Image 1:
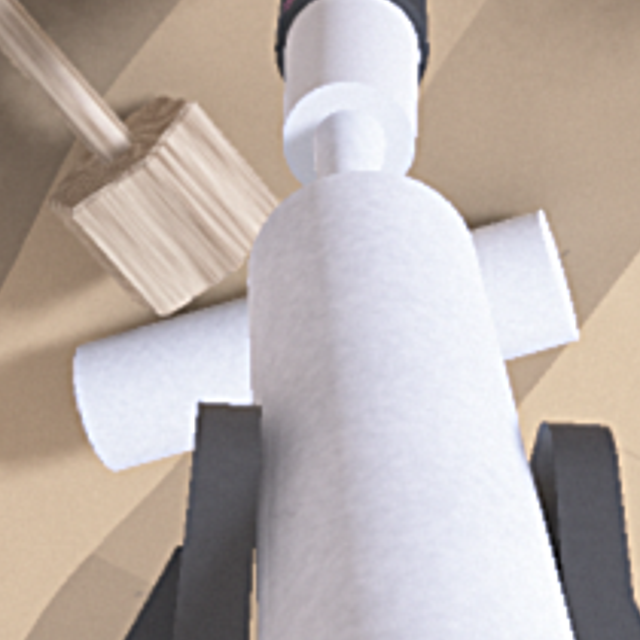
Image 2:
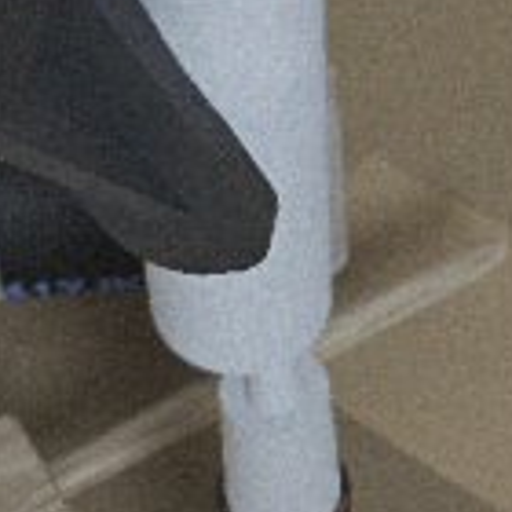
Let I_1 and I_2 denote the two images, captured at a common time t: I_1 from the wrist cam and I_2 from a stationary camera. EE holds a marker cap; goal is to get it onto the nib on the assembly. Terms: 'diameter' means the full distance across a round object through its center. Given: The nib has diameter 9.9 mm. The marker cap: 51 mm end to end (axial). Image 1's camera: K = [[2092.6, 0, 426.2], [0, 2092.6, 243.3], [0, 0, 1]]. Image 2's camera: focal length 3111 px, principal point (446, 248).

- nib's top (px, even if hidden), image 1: (346, 214)
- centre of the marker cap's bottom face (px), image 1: (362, 273)
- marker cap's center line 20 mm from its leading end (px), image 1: (386, 443)
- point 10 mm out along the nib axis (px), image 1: (343, 290)
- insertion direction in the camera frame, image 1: [-0.02, -0.46, 0.89]
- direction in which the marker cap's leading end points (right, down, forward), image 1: [-0.09, -0.43, 0.90]
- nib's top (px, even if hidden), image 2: (268, 318)
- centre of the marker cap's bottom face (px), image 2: (241, 295)
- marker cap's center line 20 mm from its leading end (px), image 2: (230, 161)
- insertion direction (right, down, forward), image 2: [0.00, 0.56, 0.83]
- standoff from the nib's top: 5 mm
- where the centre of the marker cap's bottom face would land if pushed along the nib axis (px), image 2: (244, 327)
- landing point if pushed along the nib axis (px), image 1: (362, 239)
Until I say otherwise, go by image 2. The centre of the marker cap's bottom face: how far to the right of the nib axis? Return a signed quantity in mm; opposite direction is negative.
-2
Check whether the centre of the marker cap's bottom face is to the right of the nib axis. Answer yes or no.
no
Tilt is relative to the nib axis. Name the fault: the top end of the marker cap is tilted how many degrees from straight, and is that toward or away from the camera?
4 degrees toward the camera
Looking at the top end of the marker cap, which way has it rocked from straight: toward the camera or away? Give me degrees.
Toward the camera, 4°
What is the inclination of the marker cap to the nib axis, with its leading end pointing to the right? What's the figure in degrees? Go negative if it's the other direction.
-1
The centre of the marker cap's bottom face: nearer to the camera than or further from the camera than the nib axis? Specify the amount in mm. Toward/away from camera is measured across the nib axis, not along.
1 mm nearer
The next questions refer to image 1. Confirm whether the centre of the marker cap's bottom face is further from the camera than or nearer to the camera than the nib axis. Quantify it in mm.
2 mm further
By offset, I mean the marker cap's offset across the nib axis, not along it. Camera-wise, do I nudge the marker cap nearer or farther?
nearer
